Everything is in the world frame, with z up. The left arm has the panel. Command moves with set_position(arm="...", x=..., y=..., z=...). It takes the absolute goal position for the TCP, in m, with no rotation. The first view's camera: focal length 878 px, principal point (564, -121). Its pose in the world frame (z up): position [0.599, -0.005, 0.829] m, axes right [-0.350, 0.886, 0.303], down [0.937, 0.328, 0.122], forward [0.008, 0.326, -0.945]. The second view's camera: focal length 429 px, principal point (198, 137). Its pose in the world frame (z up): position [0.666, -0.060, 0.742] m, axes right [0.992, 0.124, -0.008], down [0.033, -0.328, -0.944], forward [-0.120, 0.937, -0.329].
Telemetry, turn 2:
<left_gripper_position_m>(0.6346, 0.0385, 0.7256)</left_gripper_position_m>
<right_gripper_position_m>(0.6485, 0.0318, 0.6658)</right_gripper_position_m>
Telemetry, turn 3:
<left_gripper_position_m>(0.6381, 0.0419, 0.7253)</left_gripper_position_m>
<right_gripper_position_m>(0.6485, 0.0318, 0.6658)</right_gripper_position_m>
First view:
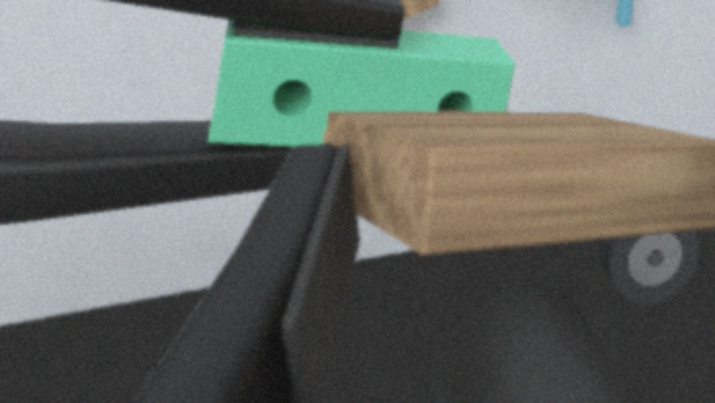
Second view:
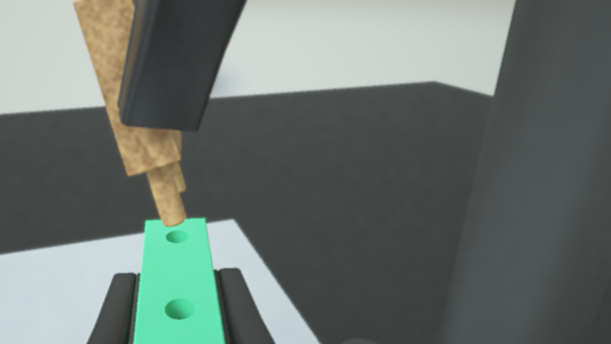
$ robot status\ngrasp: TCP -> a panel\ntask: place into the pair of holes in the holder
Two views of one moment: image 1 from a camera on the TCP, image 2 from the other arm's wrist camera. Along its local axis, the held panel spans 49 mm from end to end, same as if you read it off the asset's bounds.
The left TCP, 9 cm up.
set_position(arm="left", x=0.6381, y=0.0419, z=0.8153)

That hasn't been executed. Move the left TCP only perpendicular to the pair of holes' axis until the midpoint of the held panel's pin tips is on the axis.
set_position(arm="left", x=0.6393, y=0.0356, z=0.7253)
